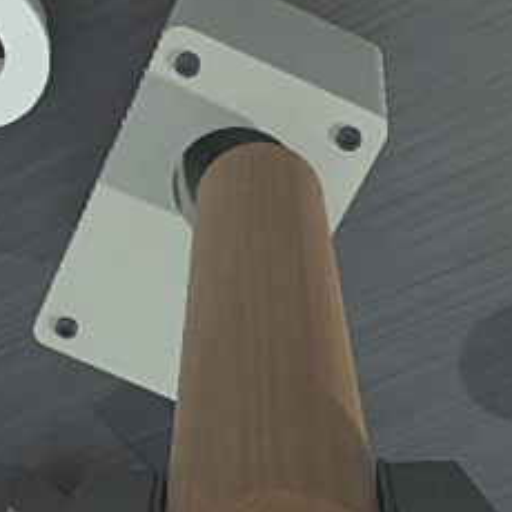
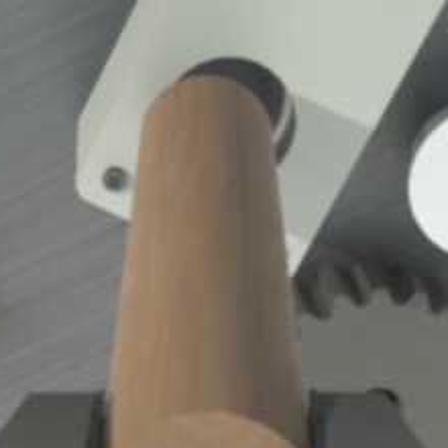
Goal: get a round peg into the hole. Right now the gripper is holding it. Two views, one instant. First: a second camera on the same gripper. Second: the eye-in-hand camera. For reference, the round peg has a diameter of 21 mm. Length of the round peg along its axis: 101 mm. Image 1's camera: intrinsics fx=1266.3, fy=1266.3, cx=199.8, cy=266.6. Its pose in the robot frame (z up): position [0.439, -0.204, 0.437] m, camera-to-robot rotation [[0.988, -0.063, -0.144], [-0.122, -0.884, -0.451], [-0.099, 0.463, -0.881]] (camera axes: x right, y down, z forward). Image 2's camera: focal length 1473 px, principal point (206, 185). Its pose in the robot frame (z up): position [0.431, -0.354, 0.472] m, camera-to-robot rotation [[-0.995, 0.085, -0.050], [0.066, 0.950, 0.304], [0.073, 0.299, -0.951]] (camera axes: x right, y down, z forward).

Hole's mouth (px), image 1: (238, 188)
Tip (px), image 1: (259, 203)
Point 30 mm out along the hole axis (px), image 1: (223, 271)
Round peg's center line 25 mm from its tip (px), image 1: (262, 263)
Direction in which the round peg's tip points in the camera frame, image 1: [0.03, -0.39, 0.92]
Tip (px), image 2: (206, 138)
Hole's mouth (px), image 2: (228, 123)
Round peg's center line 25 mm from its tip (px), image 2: (206, 199)
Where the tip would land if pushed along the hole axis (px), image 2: (203, 126)
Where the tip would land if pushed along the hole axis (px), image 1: (262, 185)

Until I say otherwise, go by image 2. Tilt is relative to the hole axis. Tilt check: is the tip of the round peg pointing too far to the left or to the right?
right

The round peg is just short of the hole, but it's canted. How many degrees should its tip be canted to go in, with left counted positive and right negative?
+5°

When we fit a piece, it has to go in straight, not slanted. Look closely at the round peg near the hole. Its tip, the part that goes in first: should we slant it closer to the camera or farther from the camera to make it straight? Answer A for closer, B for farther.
B

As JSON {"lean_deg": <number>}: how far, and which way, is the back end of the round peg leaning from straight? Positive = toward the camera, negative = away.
{"lean_deg": -3}
